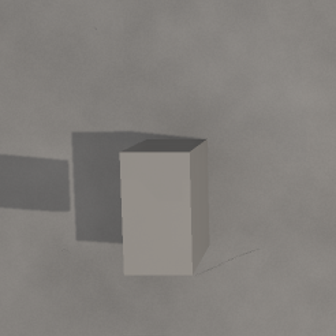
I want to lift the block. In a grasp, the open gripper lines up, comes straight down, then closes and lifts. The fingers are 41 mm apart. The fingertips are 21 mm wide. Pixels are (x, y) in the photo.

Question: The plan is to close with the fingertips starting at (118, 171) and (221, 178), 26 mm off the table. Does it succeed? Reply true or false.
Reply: true
